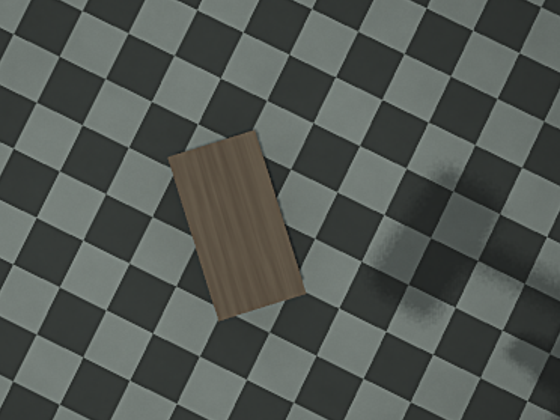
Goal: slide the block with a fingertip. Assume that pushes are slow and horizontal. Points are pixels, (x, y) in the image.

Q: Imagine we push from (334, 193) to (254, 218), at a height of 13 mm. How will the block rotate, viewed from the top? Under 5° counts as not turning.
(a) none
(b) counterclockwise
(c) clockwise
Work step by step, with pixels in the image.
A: In the image, it goes mostly left.
The center of mass is at (234, 224).
The push's line passes through the center of mass.
Pushing left, through the center of mass, slides it with almost no turn.
Answer: a
